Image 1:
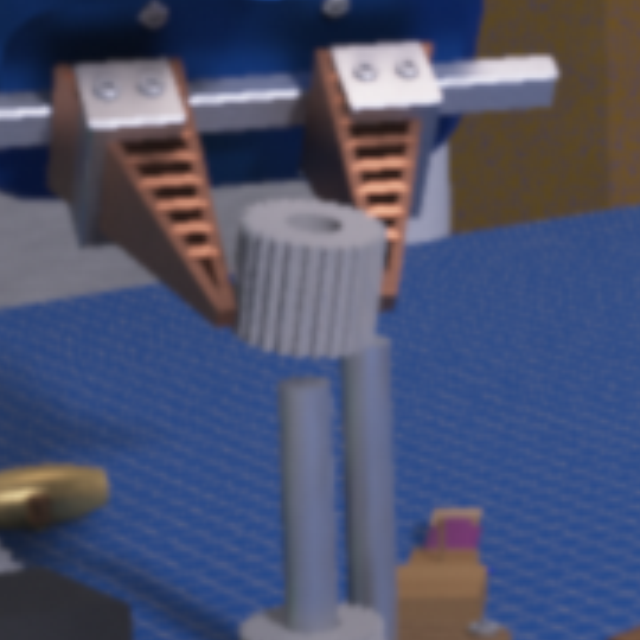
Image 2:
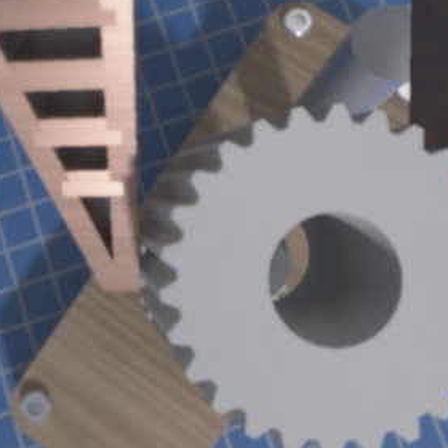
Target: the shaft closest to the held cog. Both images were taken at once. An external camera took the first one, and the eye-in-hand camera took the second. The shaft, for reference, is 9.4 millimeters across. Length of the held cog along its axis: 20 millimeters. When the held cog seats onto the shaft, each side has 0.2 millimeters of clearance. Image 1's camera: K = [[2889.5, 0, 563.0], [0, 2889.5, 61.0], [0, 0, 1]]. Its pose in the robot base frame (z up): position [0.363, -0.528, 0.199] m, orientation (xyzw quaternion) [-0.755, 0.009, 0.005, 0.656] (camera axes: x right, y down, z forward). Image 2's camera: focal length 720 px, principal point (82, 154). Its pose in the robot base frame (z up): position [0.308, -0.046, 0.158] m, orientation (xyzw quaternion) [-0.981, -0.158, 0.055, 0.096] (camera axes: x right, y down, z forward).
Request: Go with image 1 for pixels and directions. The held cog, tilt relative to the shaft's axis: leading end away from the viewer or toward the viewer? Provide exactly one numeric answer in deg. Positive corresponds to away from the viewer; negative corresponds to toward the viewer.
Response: 8

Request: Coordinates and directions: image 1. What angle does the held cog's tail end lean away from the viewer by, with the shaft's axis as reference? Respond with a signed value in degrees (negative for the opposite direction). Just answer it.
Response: -8

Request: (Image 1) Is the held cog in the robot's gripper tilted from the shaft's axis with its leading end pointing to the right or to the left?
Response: left

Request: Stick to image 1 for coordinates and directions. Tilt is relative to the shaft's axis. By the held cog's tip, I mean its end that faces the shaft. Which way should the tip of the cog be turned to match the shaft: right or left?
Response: Right
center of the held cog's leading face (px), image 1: (301, 331)
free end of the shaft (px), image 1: (304, 382)
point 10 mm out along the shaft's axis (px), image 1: (302, 326)
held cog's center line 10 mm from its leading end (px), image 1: (307, 277)
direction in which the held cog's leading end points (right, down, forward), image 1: [-0.13, 0.96, 0.26]
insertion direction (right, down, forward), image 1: [0.02, 0.99, 0.14]
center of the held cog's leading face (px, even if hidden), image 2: (260, 253)
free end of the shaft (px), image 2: (248, 260)
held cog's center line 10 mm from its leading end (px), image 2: (292, 264)
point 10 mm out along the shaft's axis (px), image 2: (263, 254)
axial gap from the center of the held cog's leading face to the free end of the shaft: 9.2 mm
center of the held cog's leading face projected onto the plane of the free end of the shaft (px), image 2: (246, 258)
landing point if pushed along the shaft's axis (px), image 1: (302, 382)
